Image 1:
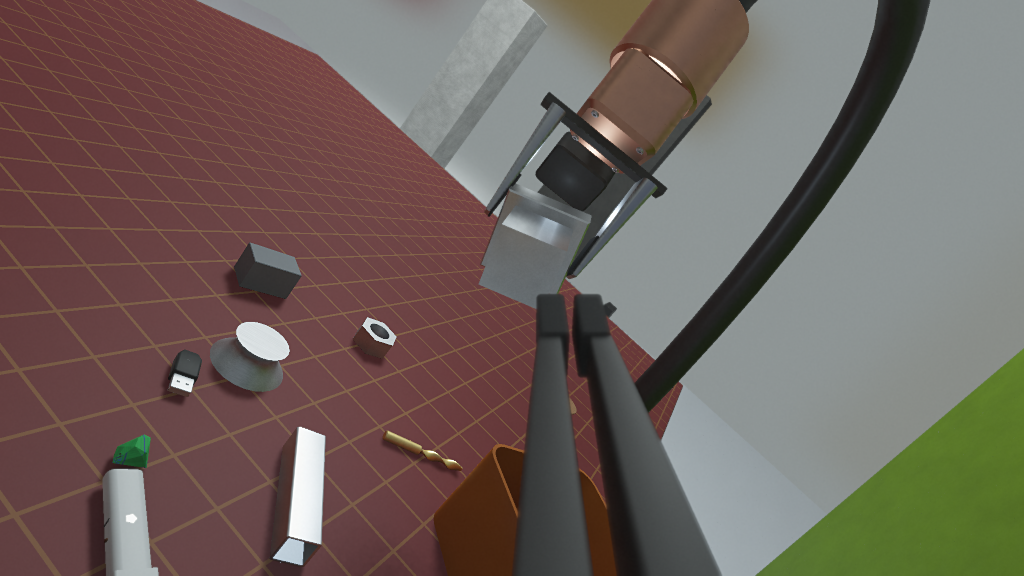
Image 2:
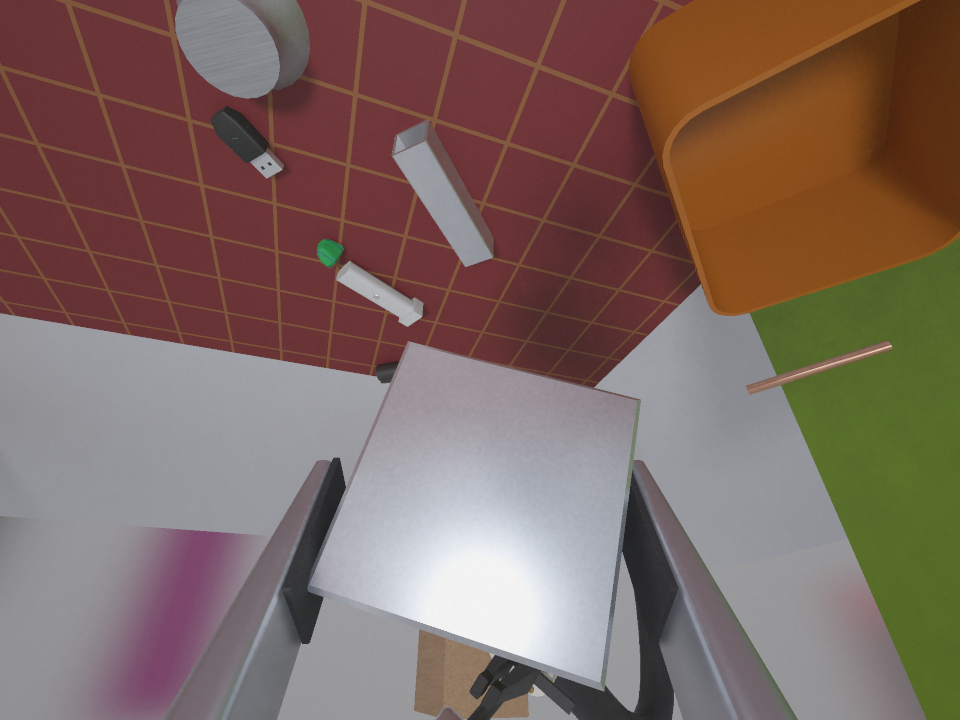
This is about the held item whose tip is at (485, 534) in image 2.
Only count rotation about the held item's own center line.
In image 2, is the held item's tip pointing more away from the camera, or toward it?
Away
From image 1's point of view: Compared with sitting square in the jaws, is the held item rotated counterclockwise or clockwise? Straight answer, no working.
Counterclockwise
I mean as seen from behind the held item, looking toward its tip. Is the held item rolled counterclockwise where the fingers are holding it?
No
